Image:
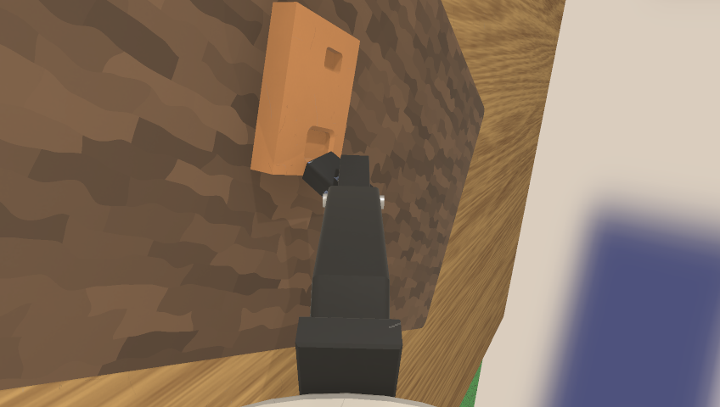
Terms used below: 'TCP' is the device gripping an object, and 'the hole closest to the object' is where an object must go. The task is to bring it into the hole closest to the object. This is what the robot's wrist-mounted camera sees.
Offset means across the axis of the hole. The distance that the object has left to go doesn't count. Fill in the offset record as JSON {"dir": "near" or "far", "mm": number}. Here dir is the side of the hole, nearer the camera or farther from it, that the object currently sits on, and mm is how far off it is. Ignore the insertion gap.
{"dir": "near", "mm": 6.4}

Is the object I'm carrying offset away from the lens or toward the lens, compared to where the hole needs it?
It's offset toward the lens.

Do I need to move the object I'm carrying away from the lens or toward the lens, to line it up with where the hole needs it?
I need to move it away from the lens.

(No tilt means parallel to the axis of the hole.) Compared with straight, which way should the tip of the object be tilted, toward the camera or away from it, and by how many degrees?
Away from the camera, 6°

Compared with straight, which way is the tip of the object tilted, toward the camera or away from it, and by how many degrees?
Toward the camera, 6°

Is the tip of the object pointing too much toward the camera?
Yes

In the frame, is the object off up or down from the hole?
down

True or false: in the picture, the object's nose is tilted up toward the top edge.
True

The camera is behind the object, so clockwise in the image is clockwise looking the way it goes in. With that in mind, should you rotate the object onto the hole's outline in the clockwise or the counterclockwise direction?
Rotate it in the clockwise direction.

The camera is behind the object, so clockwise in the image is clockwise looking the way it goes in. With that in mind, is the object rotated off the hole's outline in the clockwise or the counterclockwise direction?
It's rotated off in the counterclockwise direction.

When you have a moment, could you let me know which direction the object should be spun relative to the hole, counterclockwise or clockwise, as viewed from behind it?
Clockwise
